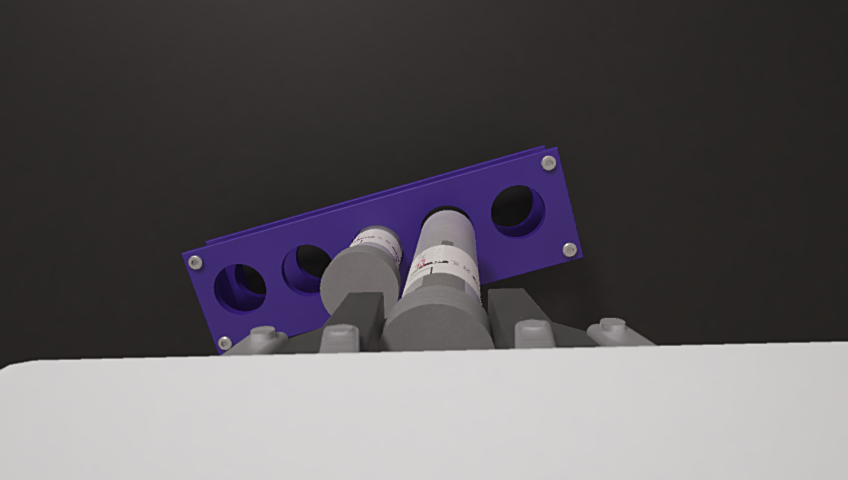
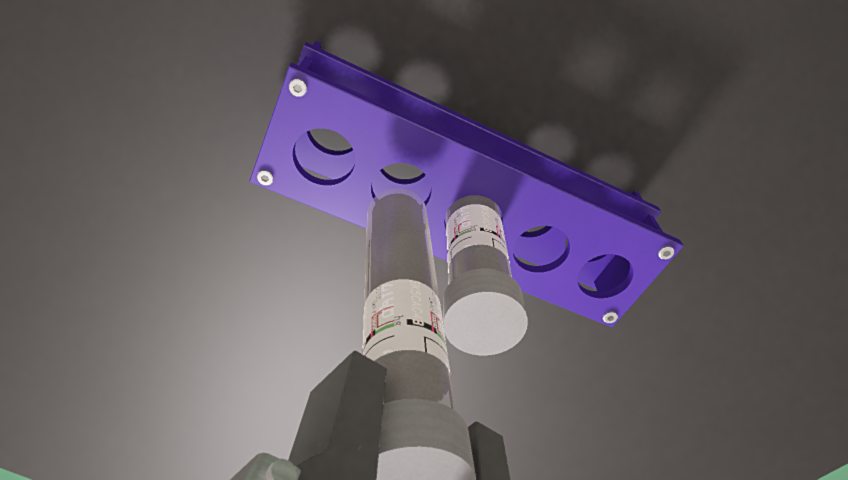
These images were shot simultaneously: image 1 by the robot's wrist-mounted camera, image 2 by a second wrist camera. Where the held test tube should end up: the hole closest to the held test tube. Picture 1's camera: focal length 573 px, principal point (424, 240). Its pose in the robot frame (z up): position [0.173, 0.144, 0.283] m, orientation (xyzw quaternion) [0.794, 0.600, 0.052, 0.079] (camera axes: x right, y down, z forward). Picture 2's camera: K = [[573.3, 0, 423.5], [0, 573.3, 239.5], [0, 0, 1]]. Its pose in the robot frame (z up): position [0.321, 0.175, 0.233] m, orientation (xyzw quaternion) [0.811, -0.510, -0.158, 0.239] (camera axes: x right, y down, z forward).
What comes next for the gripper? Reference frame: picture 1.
Swing the held test tube's back end 2.9° right and 3.6° up in the image, pivoting on its tip. Move the held test tube 1.3 mm down in the image. Then push it straight in.
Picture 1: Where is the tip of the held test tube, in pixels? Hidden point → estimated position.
(447, 236)
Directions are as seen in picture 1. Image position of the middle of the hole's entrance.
(446, 232)
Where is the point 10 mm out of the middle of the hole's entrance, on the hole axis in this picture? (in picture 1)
(447, 236)
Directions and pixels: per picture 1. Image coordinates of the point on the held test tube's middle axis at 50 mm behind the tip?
(444, 272)
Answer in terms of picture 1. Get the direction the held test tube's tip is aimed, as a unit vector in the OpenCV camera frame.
[0.06, -0.25, 0.97]
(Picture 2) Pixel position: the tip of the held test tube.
(397, 213)
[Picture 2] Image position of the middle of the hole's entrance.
(401, 190)
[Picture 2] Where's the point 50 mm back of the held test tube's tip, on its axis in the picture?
(401, 295)
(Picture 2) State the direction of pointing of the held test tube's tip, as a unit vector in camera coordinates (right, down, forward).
[-0.07, -0.54, 0.84]
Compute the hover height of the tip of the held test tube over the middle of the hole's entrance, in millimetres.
16.4 mm
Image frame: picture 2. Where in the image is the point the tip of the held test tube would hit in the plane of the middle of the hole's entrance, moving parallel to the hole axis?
(399, 192)
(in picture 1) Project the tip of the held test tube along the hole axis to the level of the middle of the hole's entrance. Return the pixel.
(446, 229)
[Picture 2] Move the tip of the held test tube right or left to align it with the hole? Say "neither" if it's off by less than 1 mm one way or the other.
neither
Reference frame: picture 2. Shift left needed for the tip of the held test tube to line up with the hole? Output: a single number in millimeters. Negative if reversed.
-0.7
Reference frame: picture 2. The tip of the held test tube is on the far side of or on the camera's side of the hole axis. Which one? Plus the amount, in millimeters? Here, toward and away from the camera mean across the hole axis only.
far side, 1.1 mm
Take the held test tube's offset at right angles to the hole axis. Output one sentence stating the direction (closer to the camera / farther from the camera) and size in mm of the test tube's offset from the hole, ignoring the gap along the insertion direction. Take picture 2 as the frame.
The test tube is 1.1 mm farther from the camera.
